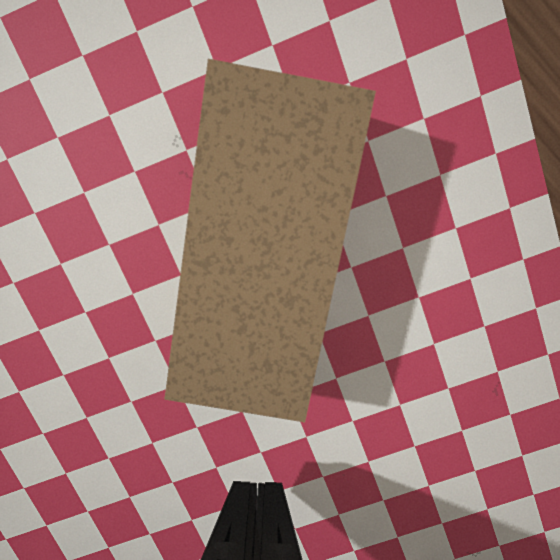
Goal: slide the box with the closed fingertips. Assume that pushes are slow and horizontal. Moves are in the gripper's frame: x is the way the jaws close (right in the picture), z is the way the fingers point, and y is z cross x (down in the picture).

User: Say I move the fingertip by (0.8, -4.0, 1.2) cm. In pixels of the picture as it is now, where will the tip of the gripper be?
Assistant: (294, 345)

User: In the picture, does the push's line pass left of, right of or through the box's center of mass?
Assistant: Right of it

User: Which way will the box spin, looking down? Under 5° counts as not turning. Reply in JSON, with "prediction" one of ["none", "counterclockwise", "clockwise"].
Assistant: {"prediction": "counterclockwise"}
